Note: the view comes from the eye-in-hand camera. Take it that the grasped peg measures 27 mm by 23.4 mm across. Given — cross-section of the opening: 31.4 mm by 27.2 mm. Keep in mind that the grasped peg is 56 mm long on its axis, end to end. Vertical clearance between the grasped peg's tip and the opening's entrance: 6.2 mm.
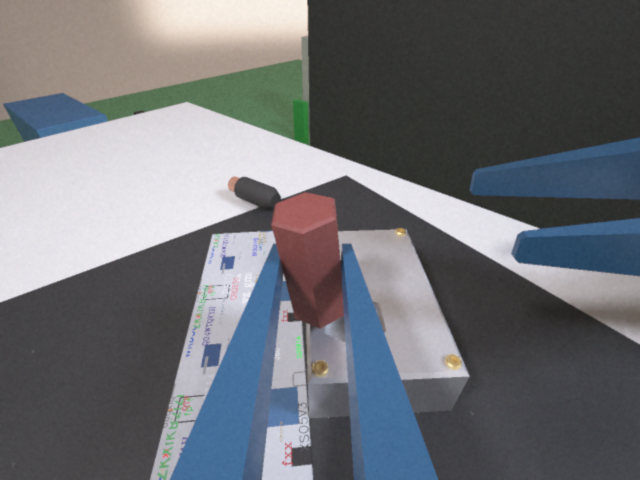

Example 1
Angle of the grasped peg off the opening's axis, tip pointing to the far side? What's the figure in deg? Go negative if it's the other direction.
1
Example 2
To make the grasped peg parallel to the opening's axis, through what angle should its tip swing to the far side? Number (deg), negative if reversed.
-1
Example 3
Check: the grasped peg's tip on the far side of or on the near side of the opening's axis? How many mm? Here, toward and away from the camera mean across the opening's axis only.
far side, 0.6 mm
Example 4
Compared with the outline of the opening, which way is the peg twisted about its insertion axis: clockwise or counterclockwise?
It's twisted clockwise.
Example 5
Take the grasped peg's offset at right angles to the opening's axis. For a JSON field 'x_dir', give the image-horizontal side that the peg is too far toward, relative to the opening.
left
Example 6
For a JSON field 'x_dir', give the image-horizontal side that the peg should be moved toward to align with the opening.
right
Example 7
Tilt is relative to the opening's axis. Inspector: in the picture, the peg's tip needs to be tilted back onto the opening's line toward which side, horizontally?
Left
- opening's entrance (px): (353,318)
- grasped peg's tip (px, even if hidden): (320,306)
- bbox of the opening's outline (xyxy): [324, 295, 383, 344]
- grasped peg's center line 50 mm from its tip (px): (305,221)
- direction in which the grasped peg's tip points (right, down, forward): [0.11, 0.77, 0.62]
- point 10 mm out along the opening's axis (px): (354,304)
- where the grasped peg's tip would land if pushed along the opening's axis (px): (320,315)
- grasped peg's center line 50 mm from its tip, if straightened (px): (320,220)
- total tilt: 6 degrees
